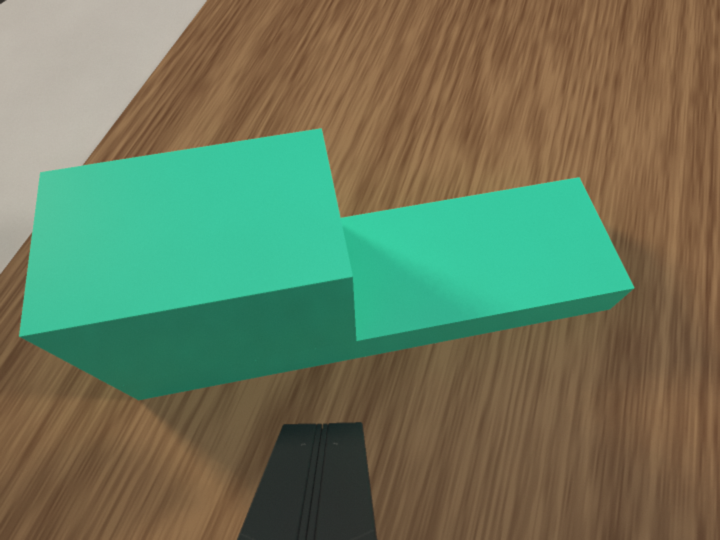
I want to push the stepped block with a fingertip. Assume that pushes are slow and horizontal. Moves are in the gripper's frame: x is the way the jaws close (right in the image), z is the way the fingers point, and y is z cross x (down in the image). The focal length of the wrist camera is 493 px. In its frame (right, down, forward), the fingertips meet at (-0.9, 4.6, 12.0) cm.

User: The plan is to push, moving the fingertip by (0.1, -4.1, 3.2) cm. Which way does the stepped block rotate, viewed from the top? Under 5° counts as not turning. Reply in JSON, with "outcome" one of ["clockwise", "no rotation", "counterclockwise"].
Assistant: {"outcome": "counterclockwise"}

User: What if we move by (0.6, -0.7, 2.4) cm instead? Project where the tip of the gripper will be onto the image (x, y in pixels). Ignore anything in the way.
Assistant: (351, 389)

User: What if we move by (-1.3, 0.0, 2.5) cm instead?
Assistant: (286, 412)

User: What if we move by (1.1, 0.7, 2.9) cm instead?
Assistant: (366, 425)

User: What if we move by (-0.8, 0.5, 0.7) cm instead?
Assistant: (295, 461)

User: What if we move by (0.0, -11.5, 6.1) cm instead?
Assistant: (322, 27)
